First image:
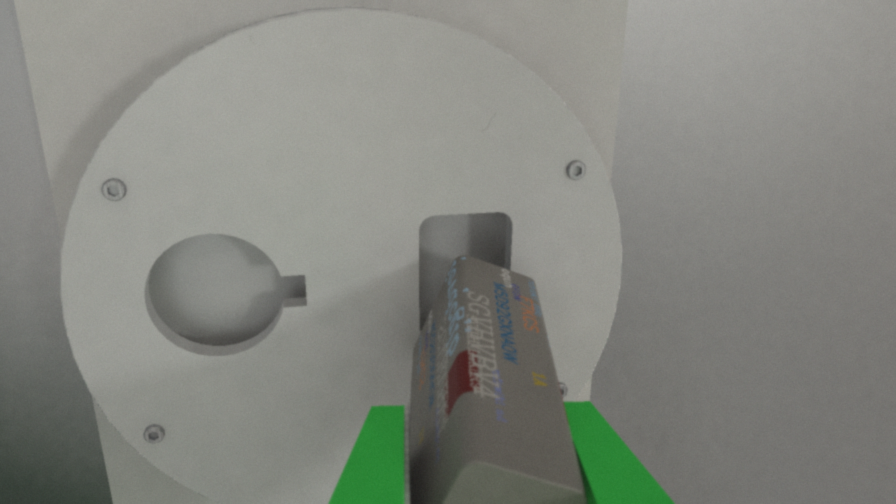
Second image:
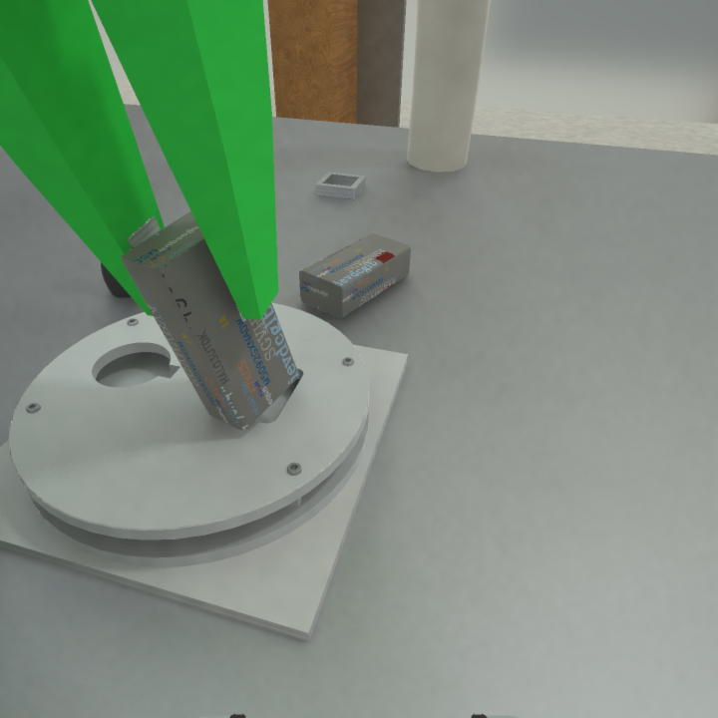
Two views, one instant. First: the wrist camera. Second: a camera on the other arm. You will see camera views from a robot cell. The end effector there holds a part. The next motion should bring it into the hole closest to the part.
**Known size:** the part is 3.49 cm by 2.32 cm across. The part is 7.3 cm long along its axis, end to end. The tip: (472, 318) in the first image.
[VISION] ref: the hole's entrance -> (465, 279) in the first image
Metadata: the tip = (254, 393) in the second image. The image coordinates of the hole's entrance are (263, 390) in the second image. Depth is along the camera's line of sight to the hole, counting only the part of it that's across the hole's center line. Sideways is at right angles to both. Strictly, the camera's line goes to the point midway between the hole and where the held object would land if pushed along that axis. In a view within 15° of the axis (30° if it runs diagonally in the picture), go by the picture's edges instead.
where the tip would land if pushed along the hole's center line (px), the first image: (467, 309)
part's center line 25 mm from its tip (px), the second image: (232, 347)
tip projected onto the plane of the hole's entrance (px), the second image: (256, 404)
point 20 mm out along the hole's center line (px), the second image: (258, 352)
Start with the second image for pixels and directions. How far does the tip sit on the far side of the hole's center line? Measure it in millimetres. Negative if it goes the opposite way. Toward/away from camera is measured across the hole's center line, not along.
-8.5
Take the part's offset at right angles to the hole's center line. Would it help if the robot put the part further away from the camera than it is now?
Yes
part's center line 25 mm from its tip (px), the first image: (477, 376)
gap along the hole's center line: 5.9 mm
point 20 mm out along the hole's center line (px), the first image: (483, 310)
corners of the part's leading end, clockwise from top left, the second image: (205, 413), (263, 360), (302, 374), (244, 432)
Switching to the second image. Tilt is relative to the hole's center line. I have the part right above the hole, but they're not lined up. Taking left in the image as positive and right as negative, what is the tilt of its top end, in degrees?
13°
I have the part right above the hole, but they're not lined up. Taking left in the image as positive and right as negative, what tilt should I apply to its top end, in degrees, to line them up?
-13°
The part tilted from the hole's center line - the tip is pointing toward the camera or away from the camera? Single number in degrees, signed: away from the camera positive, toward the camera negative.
1
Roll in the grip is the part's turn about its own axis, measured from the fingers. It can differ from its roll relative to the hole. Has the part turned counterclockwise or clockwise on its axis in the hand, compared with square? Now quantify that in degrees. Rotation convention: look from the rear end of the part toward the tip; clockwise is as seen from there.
clockwise, 21°
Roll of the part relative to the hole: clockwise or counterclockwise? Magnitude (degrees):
clockwise, 20°
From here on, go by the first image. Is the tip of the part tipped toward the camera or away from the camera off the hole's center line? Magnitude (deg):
toward, 1°
